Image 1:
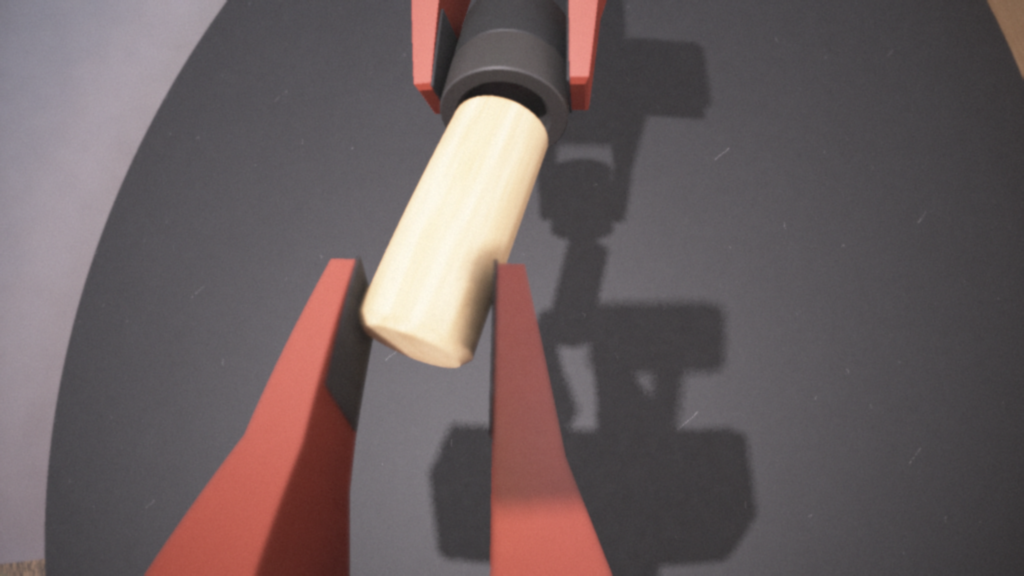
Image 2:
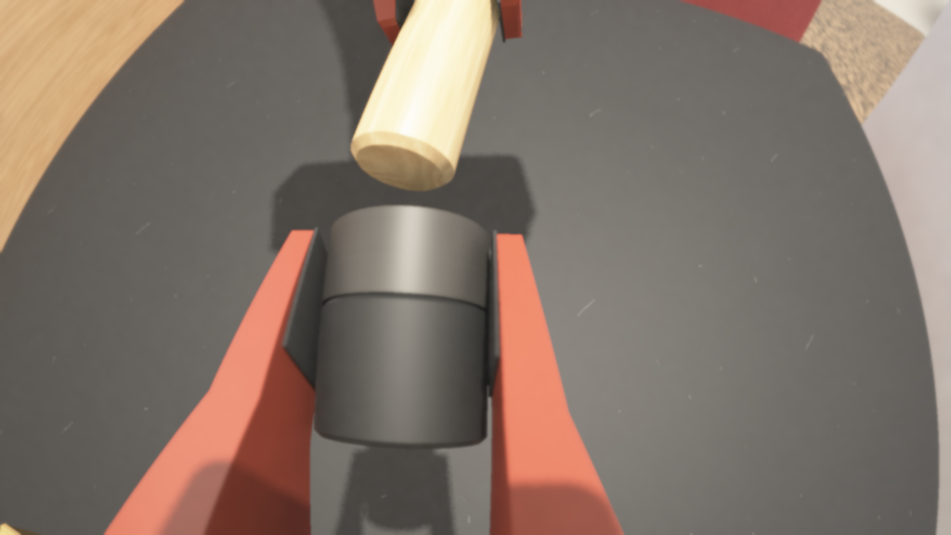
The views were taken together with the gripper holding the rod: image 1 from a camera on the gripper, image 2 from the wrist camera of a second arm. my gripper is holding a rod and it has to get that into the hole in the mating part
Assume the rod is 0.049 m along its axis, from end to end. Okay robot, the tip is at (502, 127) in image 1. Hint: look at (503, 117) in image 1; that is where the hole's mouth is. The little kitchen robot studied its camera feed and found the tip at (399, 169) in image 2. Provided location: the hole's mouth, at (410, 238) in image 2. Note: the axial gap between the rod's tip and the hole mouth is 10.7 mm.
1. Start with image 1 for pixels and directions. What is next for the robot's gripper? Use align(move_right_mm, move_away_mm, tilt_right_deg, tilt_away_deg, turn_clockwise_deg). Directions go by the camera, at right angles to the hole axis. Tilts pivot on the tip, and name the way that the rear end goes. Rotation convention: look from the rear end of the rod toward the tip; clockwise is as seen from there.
align(-0.2, 7.6, 11, -2, 0)
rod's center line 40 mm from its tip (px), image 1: (430, 299)
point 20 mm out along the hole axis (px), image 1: (493, 184)
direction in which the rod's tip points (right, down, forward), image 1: [0.29, -0.88, 0.38]
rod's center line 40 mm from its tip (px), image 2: (452, 24)
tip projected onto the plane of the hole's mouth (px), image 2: (394, 222)
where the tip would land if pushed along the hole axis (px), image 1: (507, 93)
